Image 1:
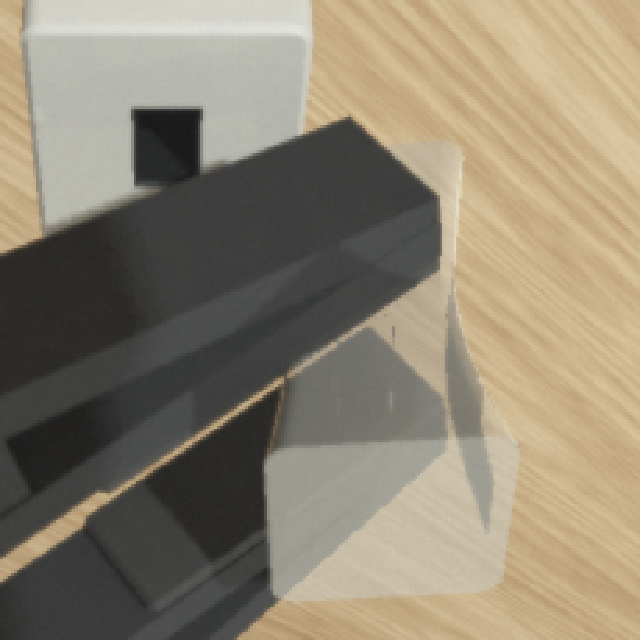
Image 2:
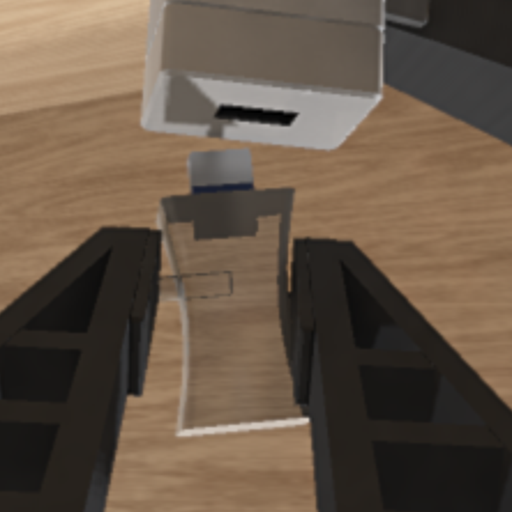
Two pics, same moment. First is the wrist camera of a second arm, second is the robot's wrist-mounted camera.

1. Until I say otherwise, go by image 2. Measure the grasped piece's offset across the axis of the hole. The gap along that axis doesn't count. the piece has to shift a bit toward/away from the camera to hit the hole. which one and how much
toward, 11.0 mm
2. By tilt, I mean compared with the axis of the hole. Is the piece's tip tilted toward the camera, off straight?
Yes.
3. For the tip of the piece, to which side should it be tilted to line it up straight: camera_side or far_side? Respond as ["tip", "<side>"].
["tip", "far_side"]
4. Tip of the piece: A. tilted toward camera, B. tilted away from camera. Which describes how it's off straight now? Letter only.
A
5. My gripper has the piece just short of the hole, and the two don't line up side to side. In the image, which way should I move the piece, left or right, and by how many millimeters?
Right, 3.5 mm
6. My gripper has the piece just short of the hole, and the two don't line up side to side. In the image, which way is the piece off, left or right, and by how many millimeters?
Left, 3.5 mm
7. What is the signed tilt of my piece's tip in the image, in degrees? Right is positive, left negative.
-9°
